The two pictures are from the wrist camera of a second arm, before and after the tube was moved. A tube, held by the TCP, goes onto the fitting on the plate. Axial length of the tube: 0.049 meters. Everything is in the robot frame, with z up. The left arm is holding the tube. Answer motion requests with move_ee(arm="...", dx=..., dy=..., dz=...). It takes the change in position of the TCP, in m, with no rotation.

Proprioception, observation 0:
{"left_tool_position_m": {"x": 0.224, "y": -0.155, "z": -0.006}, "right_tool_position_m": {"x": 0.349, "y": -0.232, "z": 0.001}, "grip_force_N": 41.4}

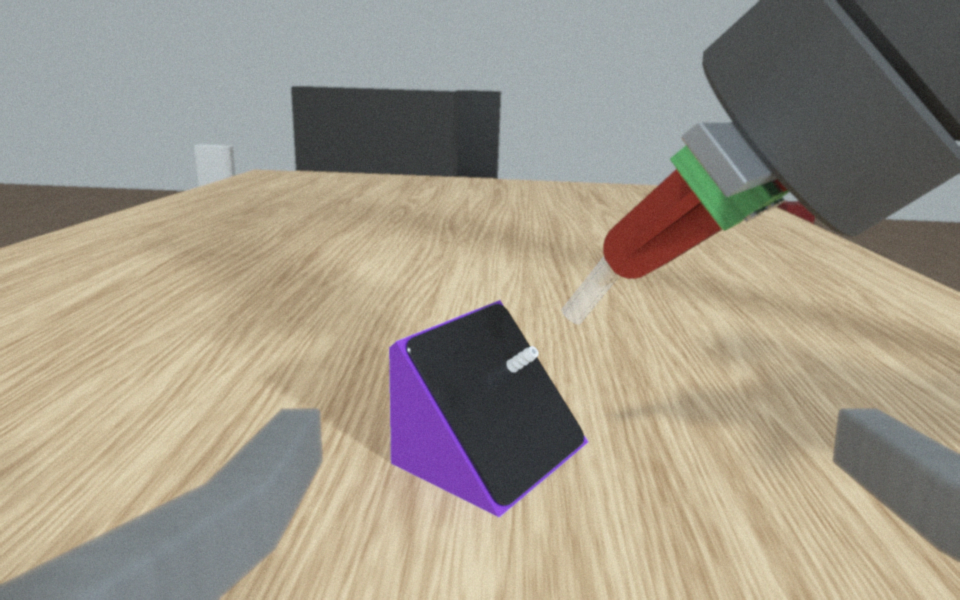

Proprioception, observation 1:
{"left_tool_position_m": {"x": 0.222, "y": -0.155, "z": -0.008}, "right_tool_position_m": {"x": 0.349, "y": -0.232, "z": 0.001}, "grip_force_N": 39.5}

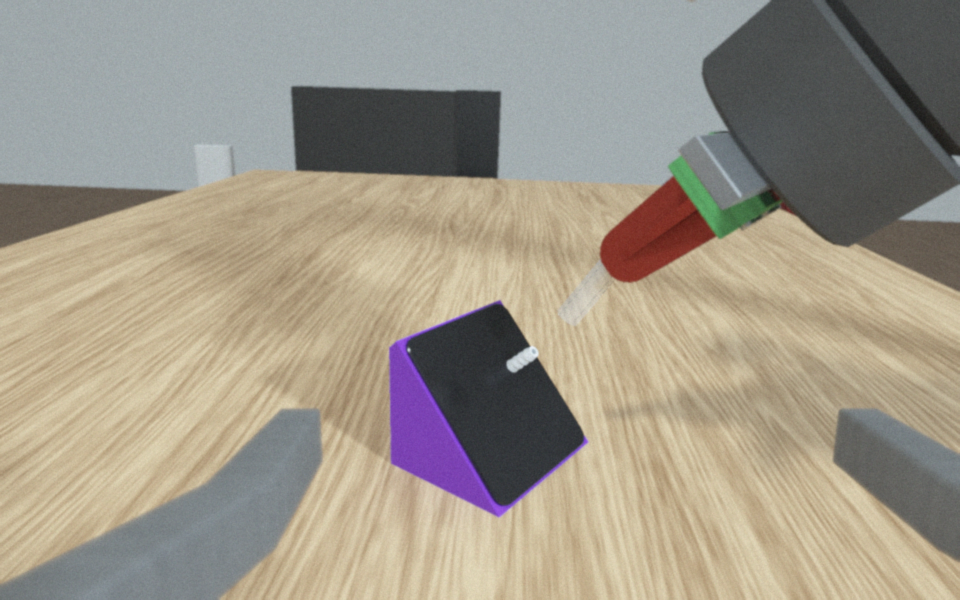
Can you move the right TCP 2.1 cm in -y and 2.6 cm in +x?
move_ee(arm="right", dx=0.026, dy=-0.021, dz=0.000)
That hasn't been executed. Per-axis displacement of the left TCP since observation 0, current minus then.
{"x": -0.002, "y": 0.000, "z": -0.002}
